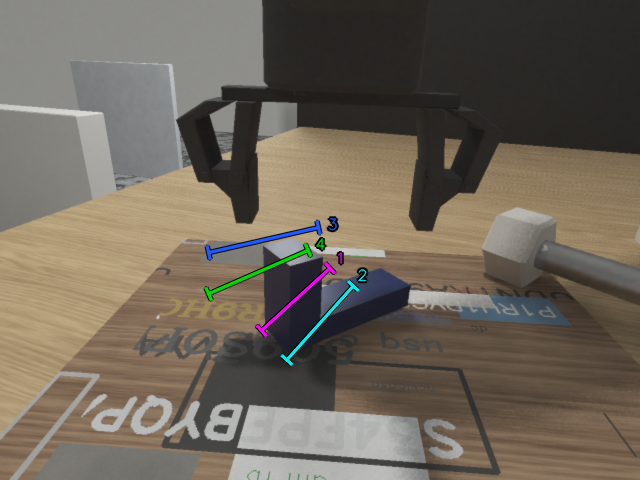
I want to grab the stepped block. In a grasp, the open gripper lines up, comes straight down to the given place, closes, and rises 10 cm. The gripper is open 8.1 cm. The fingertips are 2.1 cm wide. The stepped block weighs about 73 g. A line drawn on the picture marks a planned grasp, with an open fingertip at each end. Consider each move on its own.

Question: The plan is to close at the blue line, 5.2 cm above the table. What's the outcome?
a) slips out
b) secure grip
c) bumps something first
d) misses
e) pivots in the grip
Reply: d

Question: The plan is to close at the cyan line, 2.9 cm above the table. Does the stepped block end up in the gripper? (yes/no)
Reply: no
